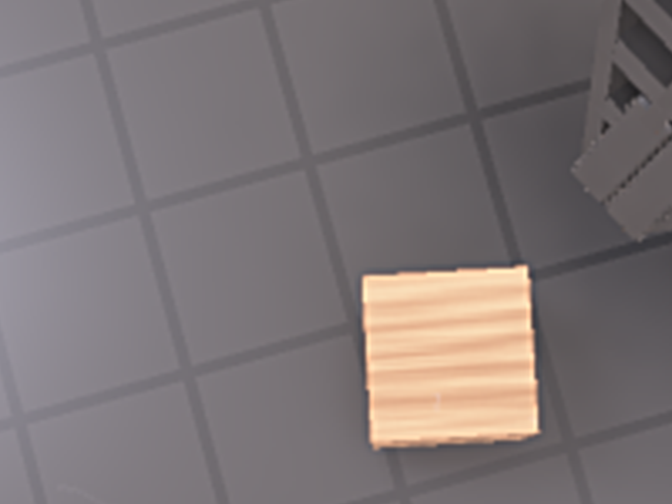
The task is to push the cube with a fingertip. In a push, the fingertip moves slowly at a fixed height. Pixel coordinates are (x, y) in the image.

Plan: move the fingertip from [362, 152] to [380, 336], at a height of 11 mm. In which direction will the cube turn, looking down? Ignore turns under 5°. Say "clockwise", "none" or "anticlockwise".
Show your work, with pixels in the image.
In the image, it goes mostly down.
The center of mass is at [446, 362].
The push's line passes left of the center of mass.
Pushing down, left of the center of mass, turns it counterclockwise.
Answer: anticlockwise
